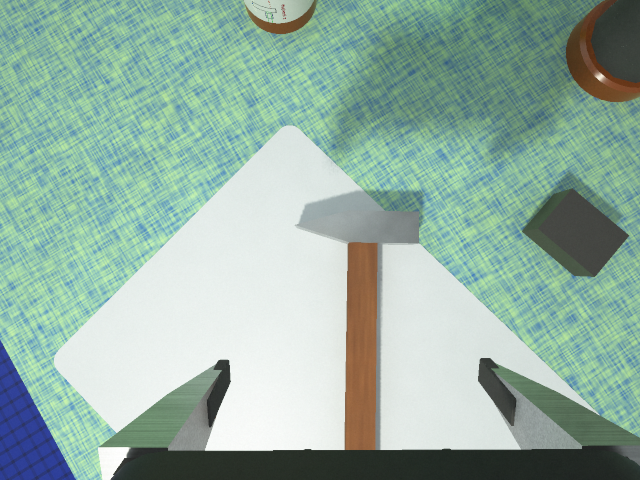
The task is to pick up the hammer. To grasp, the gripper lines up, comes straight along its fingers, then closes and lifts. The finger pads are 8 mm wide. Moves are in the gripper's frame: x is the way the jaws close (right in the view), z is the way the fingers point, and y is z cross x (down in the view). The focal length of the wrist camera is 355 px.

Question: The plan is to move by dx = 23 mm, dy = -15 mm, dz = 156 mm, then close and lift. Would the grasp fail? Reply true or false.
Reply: false

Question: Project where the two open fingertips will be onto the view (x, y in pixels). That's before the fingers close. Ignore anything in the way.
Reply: (302, 253) and (427, 252)

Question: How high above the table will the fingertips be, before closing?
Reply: 15 mm

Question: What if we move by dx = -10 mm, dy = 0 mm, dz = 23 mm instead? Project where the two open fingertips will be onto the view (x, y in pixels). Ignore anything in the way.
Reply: (221, 345) and (436, 343)

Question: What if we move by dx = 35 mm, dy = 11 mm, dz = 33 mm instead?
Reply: (313, 354) and (515, 352)

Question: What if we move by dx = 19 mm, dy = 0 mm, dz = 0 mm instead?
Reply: (275, 370) and (523, 369)

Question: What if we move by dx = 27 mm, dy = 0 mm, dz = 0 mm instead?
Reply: (292, 370) and (540, 369)
